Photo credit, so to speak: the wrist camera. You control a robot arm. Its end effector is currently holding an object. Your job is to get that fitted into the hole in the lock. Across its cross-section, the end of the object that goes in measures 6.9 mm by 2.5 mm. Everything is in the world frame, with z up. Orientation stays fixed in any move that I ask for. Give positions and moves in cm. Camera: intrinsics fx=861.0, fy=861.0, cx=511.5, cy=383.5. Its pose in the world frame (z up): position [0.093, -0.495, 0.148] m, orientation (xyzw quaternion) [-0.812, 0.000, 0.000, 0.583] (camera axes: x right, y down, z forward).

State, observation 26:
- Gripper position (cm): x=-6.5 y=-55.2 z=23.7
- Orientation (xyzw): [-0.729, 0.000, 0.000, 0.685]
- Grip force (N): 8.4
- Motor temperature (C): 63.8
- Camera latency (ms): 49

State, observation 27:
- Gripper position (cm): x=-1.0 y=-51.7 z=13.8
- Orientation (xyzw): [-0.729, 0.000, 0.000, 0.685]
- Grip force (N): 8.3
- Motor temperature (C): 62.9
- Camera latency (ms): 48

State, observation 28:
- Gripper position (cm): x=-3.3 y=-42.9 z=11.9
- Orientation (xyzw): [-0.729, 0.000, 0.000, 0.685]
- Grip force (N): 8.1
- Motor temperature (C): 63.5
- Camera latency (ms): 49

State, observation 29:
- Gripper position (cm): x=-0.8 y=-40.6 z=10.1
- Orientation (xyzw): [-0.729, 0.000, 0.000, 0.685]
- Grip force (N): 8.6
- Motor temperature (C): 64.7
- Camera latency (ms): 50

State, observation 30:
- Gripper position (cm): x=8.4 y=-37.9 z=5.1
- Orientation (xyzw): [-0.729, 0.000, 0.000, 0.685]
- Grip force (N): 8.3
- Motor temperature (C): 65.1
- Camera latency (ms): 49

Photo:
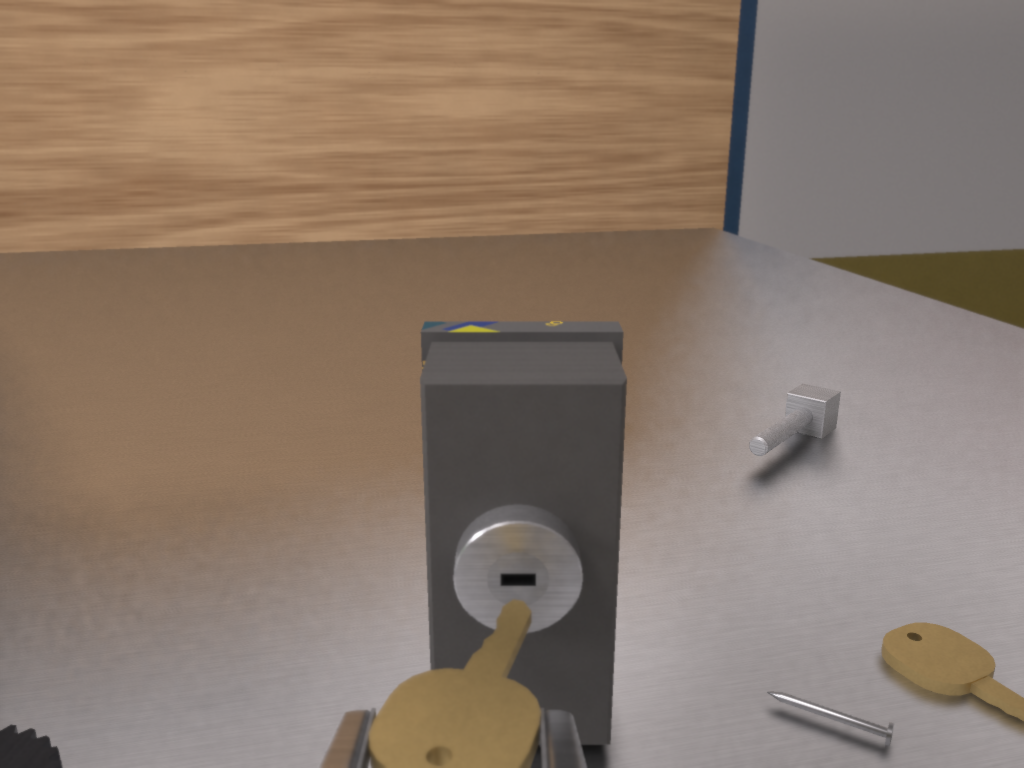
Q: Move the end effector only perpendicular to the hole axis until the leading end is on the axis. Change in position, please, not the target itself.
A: x=0.0 y=0.0 z=0.0
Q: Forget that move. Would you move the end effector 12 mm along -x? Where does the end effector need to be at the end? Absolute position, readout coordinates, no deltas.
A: x=7.2 y=-37.9 z=5.1
